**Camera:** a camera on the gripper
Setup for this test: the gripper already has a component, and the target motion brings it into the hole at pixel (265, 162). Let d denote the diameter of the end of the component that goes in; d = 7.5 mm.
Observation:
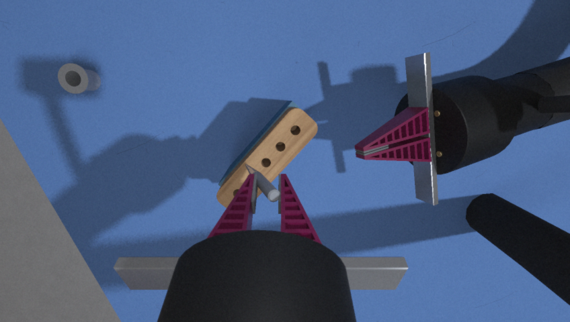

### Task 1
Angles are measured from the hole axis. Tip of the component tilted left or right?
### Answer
Left
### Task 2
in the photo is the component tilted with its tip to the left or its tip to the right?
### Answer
left
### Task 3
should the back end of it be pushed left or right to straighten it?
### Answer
left
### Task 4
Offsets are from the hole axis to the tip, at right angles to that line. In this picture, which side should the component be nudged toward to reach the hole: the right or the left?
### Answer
It should be nudged toward the right.
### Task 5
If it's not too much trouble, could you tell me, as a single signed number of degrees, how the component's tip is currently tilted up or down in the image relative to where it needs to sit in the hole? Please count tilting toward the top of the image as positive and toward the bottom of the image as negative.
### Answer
+2°
